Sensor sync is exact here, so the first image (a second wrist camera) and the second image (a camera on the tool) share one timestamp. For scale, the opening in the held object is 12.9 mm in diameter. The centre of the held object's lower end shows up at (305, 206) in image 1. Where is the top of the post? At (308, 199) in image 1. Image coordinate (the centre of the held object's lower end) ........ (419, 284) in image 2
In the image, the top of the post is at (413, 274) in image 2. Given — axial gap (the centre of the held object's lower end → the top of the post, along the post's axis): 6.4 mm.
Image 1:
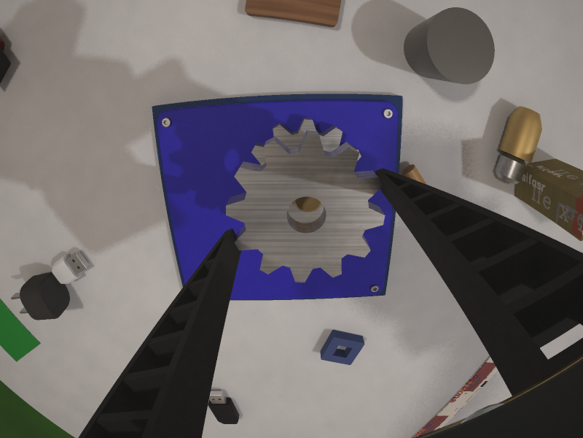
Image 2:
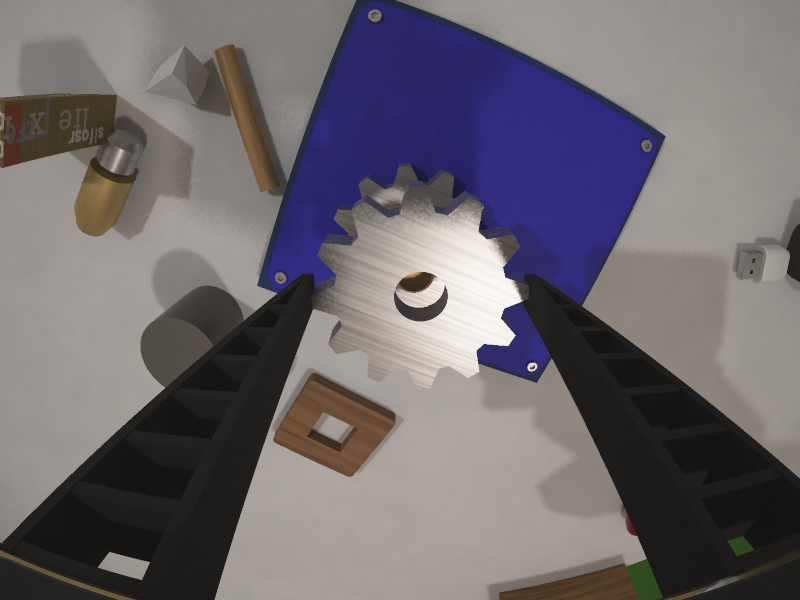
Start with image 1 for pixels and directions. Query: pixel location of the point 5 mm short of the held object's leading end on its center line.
(306, 211)
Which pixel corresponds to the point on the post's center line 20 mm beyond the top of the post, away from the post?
(311, 221)
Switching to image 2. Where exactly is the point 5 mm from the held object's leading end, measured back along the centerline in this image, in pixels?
(420, 292)
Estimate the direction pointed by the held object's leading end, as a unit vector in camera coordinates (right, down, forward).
[0.00, -0.40, 0.92]
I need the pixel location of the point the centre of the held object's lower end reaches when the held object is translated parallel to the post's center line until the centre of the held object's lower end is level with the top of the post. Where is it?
(418, 275)
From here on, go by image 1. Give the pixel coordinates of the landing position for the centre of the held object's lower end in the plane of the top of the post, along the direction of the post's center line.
(304, 199)
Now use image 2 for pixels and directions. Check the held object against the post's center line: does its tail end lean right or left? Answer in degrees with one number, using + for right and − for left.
0
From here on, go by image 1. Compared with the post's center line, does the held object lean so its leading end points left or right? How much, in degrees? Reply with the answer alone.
0°
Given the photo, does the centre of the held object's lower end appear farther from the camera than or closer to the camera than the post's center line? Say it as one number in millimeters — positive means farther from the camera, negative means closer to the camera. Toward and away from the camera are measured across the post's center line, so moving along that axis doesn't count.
0.1
